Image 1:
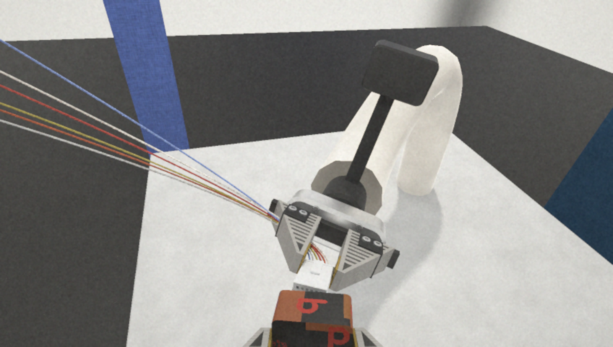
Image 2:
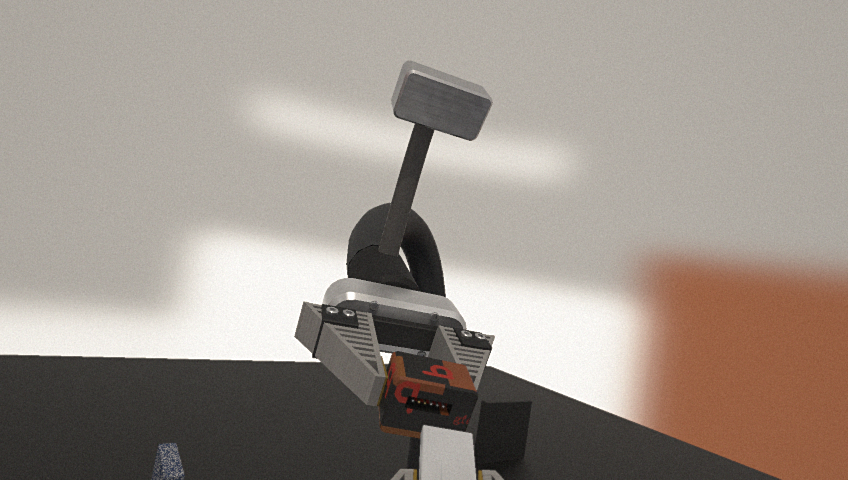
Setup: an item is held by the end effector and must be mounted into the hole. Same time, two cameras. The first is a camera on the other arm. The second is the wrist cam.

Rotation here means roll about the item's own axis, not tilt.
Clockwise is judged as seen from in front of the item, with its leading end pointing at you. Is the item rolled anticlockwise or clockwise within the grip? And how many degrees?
12.0 degrees anticlockwise

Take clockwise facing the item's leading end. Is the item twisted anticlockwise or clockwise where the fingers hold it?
Anticlockwise

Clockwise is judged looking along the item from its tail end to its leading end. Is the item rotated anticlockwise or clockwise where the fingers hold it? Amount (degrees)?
12.0 degrees clockwise

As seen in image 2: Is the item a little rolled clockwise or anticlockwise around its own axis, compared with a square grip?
Clockwise
